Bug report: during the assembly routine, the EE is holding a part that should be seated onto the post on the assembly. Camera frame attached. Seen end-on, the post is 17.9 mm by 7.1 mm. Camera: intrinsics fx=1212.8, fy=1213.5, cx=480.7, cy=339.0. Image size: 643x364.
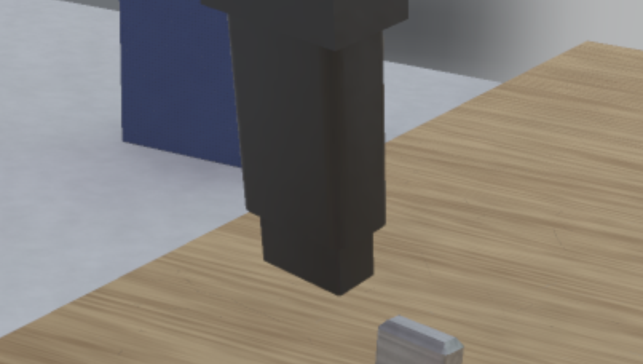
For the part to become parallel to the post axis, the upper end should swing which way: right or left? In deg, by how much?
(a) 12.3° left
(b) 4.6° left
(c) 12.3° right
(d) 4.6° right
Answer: d
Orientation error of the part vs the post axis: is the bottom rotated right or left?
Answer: right
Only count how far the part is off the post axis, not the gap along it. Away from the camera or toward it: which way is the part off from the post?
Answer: away
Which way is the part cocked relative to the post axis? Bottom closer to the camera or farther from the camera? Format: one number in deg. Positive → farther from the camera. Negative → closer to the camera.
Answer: 11.4
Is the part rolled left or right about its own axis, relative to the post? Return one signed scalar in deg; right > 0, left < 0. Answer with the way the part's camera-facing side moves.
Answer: -0.2
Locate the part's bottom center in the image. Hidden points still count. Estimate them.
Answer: [318, 268]
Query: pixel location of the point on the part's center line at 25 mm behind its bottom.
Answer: [312, 160]
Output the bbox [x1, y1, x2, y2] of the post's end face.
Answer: [388, 315, 455, 342]
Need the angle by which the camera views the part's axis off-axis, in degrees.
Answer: 57.4
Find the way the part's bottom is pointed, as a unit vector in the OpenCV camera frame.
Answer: [-0.03, 0.81, 0.59]
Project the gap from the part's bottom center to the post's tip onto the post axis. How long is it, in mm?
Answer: 4.7 mm
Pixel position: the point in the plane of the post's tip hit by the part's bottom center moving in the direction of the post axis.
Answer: [317, 288]
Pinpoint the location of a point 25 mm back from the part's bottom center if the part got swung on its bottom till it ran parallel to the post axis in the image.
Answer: [324, 151]
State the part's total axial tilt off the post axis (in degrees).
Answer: 12.3
